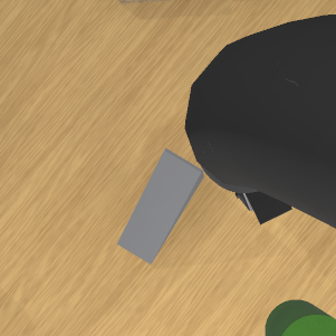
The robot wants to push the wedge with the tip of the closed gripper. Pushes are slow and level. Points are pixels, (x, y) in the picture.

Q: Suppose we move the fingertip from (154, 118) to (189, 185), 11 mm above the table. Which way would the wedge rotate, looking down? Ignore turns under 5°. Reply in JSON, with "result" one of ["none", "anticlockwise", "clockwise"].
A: {"result": "clockwise"}

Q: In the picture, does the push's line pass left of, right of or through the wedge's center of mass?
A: Right of it

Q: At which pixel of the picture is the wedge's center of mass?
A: (167, 195)
